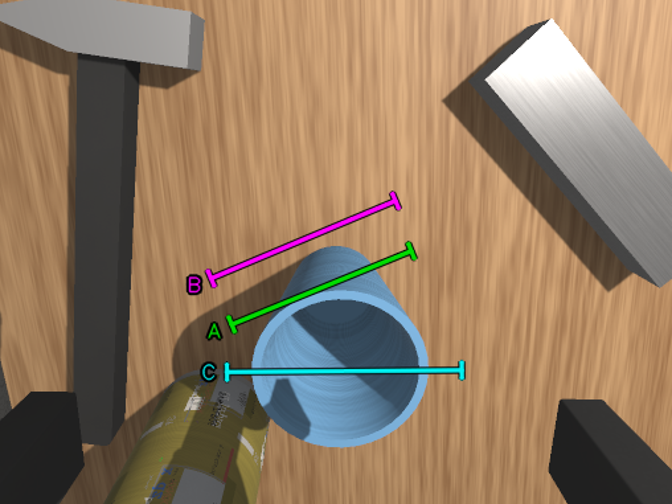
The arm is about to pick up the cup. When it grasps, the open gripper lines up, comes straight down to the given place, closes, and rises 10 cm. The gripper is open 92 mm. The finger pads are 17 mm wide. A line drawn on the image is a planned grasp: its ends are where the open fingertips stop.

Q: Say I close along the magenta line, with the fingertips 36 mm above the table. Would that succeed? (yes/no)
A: no
